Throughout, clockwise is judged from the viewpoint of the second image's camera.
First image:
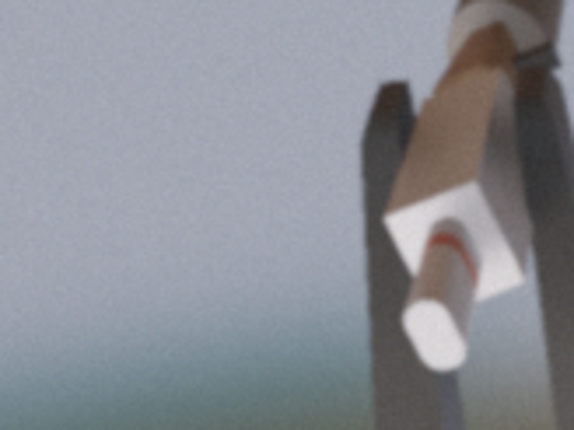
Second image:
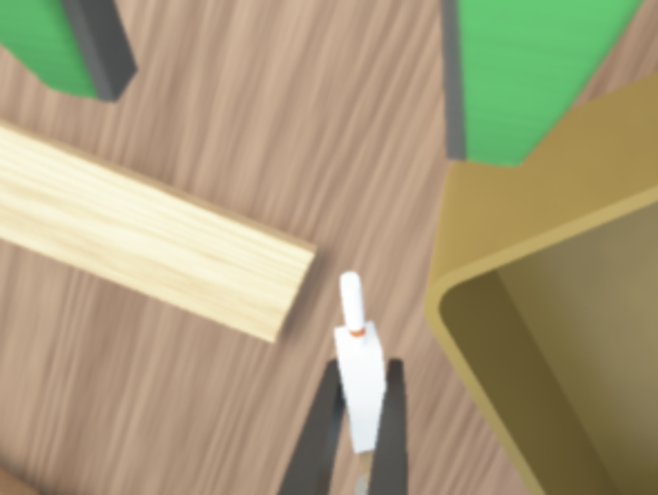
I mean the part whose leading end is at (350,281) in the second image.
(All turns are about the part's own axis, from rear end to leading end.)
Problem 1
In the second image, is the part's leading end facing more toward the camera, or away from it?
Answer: toward
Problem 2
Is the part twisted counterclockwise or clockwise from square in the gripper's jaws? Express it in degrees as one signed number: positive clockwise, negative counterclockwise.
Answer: -17
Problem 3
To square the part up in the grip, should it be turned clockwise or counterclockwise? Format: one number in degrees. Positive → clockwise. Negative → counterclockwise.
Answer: 17
